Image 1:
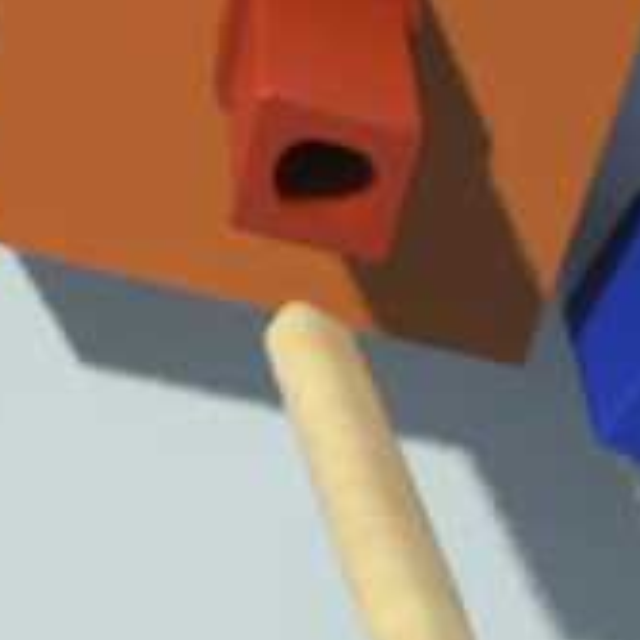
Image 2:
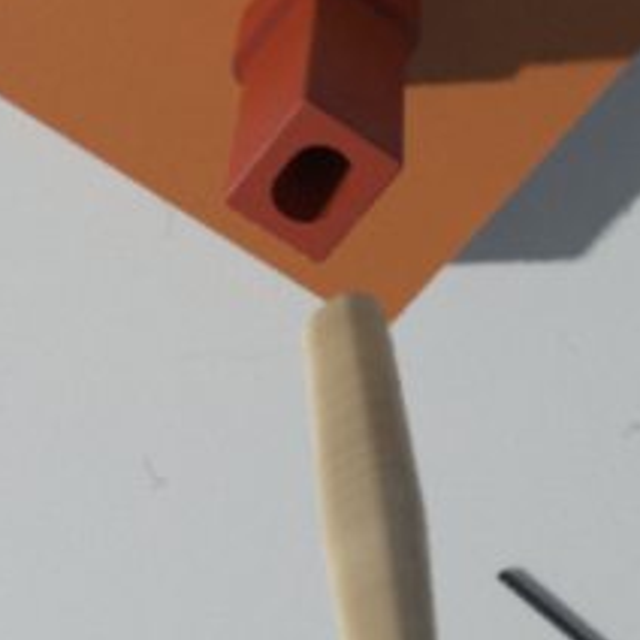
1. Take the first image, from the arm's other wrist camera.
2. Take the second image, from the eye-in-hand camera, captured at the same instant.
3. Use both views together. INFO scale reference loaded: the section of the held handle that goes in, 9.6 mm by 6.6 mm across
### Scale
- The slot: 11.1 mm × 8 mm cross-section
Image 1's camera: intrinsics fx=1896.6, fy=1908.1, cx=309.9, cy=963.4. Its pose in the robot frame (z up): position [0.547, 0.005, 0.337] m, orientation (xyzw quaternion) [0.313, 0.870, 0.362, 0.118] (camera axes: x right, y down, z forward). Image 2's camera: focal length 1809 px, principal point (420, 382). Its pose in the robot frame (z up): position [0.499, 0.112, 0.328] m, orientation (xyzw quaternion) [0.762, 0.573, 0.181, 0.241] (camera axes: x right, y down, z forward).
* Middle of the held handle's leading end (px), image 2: (343, 311)
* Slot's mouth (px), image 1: (325, 181)
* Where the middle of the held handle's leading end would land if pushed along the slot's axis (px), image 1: (300, 235)
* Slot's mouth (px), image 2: (312, 184)
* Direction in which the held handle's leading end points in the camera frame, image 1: [-0.19, -0.72, 0.67]
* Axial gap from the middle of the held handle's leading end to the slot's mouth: 20.2 mm

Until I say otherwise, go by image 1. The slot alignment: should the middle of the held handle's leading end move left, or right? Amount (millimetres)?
2.9 mm right

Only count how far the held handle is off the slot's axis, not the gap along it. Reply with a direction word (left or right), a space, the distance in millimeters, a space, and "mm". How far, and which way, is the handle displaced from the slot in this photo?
left 2.9 mm

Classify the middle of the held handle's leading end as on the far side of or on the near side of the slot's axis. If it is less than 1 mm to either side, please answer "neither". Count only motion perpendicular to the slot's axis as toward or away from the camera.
Far side

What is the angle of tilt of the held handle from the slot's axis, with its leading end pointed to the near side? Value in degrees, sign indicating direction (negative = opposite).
3

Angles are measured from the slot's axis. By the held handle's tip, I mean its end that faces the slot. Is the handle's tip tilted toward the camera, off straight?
Yes.
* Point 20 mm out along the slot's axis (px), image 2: (303, 274)
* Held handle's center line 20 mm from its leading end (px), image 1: (345, 435)
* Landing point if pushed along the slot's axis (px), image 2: (349, 218)

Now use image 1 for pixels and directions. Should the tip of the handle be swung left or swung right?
It should be swung right.
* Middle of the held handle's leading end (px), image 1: (304, 325)

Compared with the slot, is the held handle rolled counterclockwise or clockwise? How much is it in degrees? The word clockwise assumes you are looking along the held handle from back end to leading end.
21° clockwise

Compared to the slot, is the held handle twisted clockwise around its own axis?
Yes
